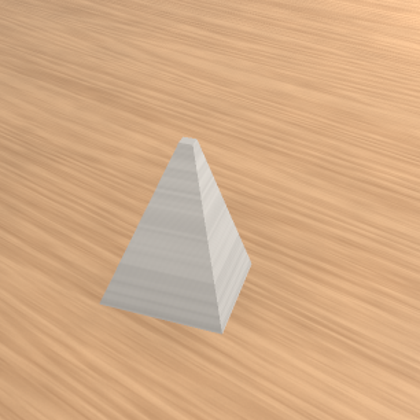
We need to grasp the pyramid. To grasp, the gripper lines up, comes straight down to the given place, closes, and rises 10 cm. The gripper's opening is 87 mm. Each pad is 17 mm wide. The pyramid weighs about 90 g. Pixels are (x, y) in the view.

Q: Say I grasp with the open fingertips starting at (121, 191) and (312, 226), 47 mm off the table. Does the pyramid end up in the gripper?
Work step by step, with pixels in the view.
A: Way in: clear.
The fingers overlap it by 29 mm from their tips.
Width at the pads: 26 mm
Once gripped, the pads press on it about 20° from head-on.
Weight: about 90 g
Center of mass: (181, 247), 3 mm horizontally from the middle of where it's gripped
The pads can hold that.
Answer: Yes
